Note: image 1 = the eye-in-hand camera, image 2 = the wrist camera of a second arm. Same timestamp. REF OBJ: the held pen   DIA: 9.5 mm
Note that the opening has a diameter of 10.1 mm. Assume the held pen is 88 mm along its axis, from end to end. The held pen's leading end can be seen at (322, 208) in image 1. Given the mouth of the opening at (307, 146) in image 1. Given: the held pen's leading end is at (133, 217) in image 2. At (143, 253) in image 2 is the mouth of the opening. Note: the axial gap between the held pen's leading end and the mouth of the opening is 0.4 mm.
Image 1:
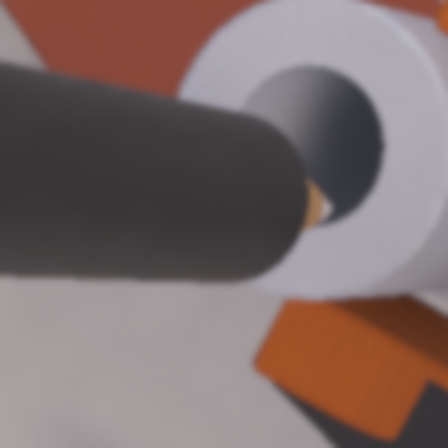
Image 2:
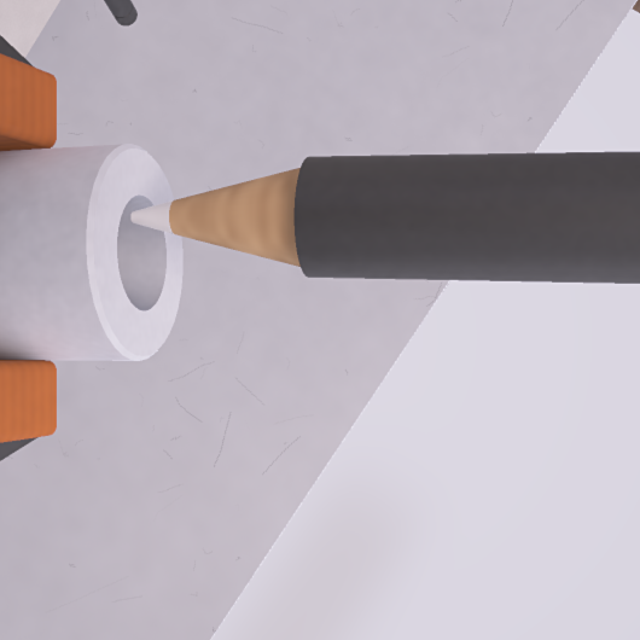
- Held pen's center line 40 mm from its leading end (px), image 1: (22, 172)
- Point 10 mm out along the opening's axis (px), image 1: (244, 140)
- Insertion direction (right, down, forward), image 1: [0.28, -0.04, 0.96]
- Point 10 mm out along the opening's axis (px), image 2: (252, 250)
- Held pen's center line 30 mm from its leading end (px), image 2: (498, 218)
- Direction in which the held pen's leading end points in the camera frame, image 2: [-0.97, -0.04, 0.24]
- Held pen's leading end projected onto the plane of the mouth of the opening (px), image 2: (128, 217)
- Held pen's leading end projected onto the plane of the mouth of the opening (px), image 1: (325, 208)
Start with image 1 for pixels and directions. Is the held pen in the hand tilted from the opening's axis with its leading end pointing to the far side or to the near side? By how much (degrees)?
Far side, 1°
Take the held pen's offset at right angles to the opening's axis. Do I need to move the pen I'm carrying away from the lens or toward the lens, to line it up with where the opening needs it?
I need to move it away from the lens.
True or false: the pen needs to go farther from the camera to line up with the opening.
True
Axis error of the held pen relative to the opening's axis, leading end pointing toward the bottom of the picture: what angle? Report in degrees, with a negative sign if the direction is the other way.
2
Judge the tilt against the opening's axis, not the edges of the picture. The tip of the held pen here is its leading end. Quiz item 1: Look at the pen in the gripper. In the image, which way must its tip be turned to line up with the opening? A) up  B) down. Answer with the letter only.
A
